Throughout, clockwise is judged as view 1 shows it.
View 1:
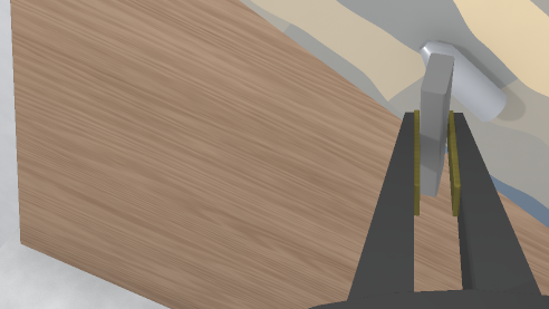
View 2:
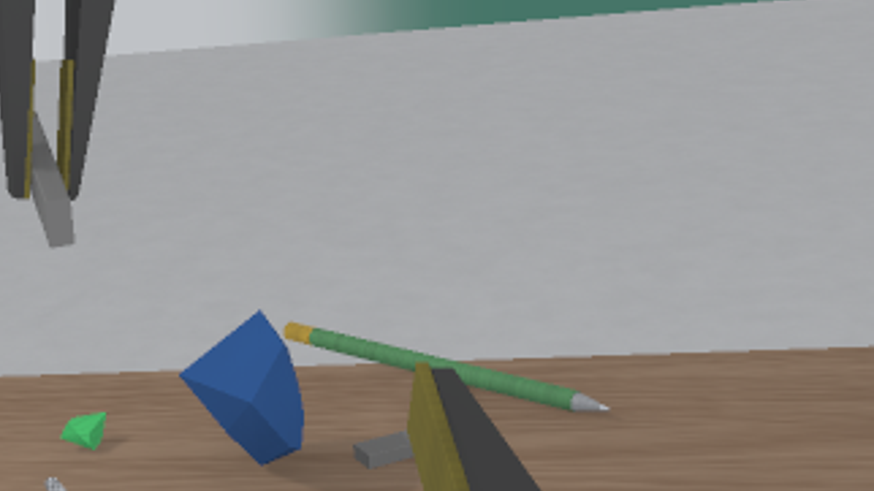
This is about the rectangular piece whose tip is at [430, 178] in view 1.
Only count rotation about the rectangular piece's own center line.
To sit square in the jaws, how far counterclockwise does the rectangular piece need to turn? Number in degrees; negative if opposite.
12

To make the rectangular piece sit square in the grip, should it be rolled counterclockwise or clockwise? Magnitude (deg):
counterclockwise, 12°
